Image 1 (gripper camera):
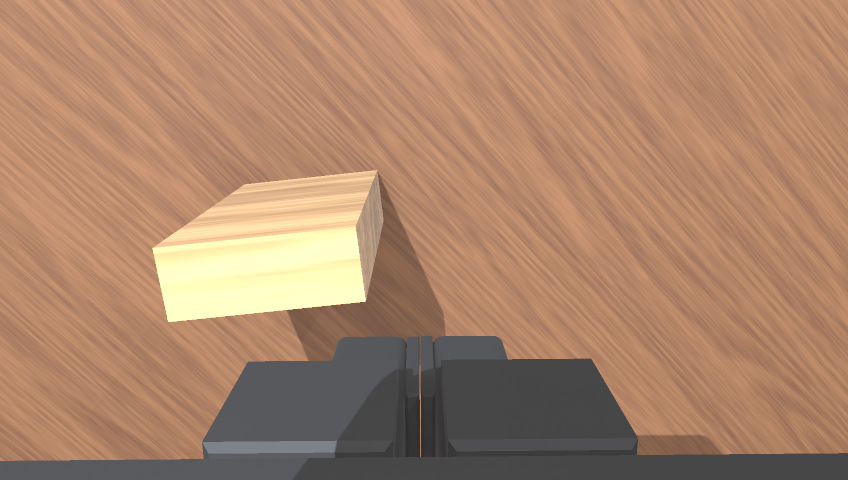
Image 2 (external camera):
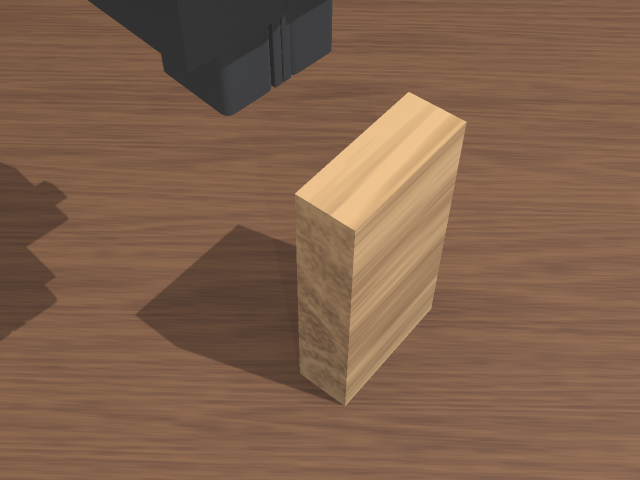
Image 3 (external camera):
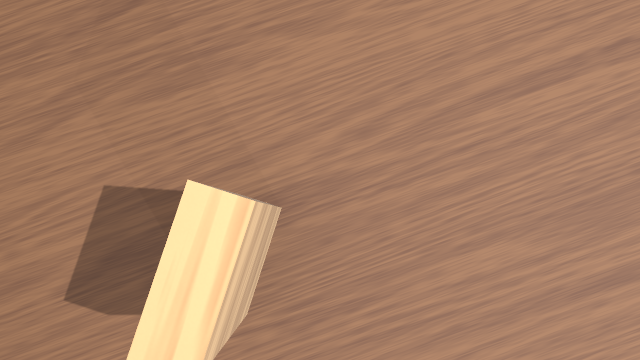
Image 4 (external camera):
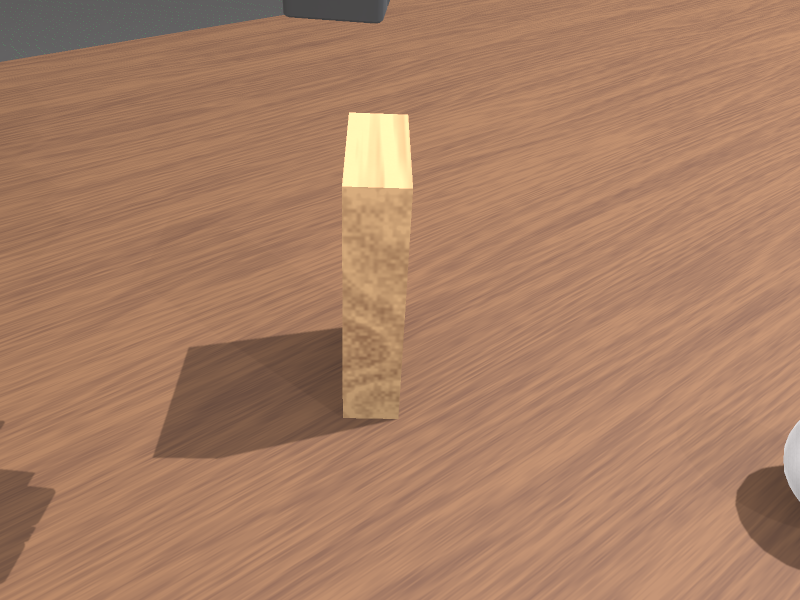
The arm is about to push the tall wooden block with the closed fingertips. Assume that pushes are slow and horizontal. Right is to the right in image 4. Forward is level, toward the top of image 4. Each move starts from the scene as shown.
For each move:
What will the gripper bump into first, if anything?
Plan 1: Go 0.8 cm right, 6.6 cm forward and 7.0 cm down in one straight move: The tall wooden block
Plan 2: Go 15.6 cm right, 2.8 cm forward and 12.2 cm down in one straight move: Nothing
